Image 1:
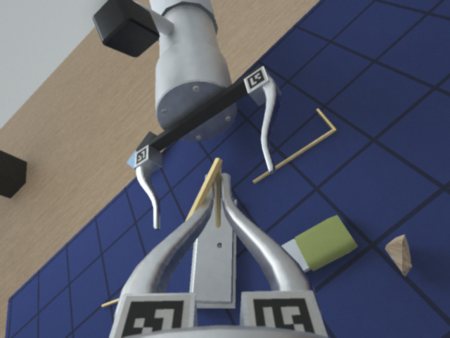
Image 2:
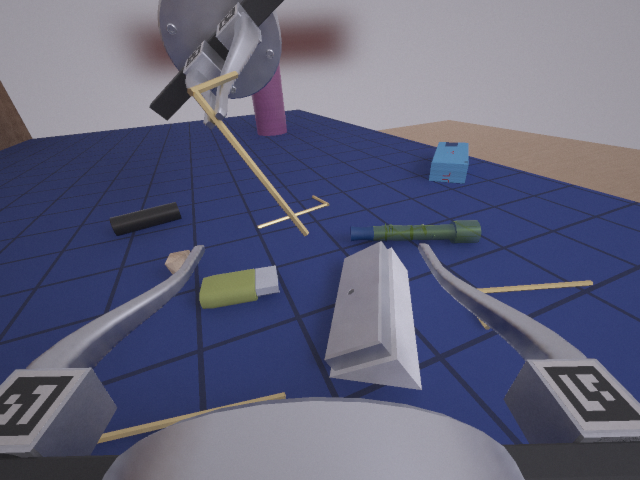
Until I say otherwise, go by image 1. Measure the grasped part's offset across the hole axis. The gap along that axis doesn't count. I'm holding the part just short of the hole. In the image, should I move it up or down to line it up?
down
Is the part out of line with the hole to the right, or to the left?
left
